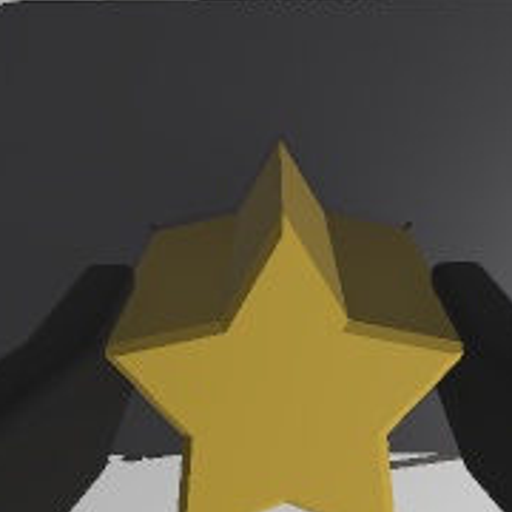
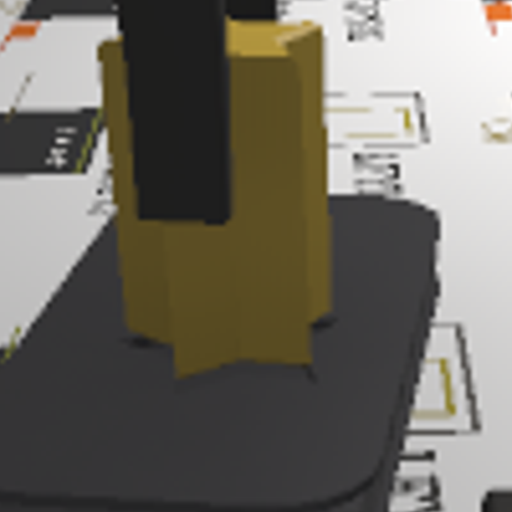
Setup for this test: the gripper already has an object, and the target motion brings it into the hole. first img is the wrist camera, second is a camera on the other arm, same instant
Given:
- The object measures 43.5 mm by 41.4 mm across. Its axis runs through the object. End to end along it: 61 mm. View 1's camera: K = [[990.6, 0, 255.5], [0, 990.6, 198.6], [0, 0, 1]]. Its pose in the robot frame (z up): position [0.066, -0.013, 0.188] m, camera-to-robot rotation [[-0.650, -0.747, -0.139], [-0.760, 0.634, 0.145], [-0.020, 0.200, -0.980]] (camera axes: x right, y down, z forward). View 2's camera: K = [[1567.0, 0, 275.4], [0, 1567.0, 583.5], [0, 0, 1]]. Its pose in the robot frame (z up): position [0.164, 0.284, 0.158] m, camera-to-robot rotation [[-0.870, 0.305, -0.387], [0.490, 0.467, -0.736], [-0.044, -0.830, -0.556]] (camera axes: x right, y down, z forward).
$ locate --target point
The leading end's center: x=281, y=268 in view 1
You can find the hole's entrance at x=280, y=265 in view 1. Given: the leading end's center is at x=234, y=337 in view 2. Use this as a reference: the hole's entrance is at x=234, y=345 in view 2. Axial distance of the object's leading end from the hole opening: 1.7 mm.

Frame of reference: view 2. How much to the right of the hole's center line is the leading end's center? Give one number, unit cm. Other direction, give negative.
0.00
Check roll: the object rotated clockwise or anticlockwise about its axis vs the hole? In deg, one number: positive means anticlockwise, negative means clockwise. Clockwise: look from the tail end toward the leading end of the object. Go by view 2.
0.0
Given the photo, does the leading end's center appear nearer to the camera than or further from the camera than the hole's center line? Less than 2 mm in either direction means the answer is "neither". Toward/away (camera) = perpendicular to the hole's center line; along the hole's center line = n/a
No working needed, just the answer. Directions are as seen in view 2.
neither
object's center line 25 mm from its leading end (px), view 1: x=282, y=311
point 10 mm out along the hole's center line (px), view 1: x=280, y=281
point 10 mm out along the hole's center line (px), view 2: x=231, y=301
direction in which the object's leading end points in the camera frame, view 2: [0.05, 0.83, 0.55]
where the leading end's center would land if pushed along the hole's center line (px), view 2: x=234, y=345
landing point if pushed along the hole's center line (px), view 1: x=281, y=265
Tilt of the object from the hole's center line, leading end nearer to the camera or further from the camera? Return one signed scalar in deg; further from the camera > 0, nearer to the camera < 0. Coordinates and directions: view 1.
0.1
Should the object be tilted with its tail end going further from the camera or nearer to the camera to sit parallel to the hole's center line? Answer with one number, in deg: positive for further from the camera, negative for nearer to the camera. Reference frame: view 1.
0.1
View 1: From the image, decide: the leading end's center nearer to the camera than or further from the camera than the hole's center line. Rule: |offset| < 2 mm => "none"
none
